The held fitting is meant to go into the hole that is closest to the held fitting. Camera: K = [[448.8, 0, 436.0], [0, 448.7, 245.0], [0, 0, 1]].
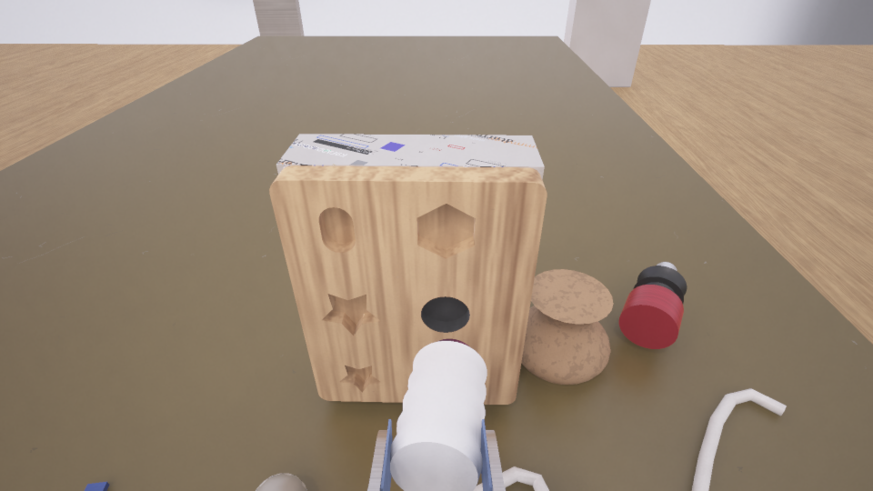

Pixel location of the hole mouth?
(445, 315)

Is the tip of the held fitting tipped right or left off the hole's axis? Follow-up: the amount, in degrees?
Right, 6°

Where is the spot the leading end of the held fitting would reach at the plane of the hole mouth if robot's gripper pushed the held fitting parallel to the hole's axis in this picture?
(451, 317)

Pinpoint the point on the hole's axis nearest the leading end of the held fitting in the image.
(444, 356)

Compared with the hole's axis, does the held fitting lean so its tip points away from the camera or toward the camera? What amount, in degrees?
Away, 9°

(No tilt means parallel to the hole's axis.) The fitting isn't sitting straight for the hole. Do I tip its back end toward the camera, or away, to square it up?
Away

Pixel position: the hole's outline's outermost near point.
(445, 296)

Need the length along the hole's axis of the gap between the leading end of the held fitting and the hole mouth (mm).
22.2 mm

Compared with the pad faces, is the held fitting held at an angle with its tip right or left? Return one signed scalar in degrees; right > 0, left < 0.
8

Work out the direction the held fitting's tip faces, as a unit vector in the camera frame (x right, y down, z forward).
[0.13, -0.44, 0.89]

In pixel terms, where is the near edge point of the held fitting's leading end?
(452, 338)

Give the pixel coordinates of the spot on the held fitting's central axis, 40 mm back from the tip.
(437, 447)
